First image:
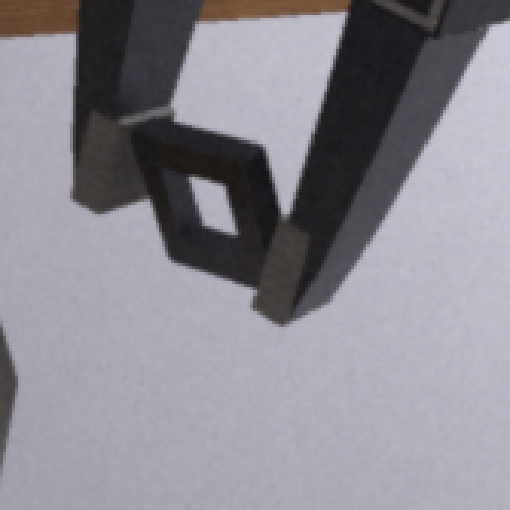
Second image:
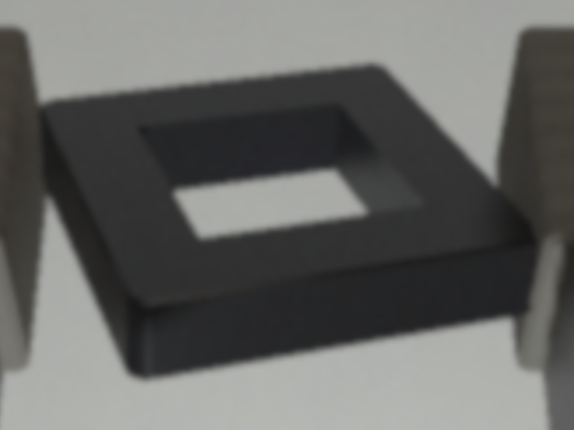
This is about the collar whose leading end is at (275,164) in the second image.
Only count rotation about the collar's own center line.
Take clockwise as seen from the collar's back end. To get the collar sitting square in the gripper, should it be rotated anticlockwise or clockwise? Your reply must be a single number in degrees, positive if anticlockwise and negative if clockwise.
19

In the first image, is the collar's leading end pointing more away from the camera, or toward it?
toward

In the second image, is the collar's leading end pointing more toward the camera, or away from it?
toward

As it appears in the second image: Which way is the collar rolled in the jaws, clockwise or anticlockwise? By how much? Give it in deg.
anticlockwise, 19°

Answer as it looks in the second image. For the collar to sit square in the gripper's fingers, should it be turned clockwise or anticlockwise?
clockwise
